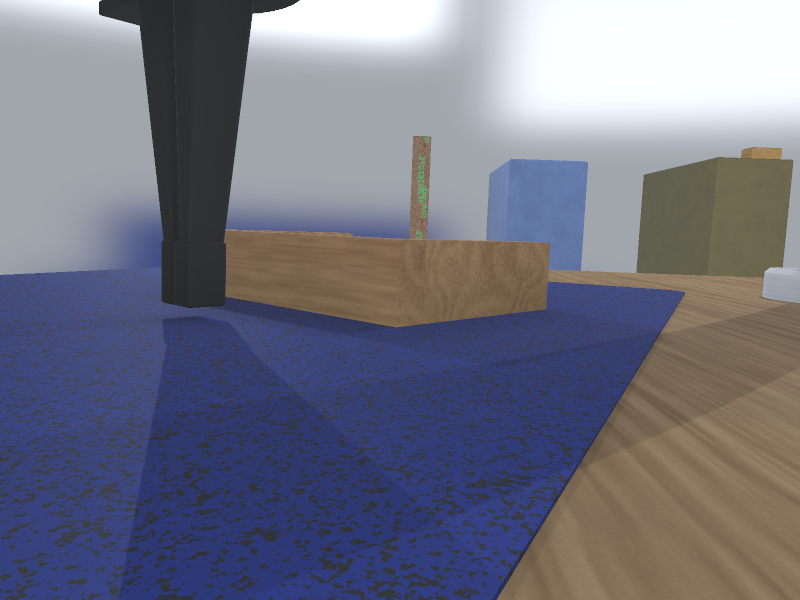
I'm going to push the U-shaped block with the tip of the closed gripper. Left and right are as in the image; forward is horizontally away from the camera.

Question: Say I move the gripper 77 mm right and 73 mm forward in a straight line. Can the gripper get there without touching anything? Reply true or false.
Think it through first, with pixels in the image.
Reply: Path of the gripper's tip: [193, 303] to [389, 293]
Height above the table: 5 mm to 5 mm
After 42 mm, a finger hits the U-shaped block at [311, 245].
Answer: false
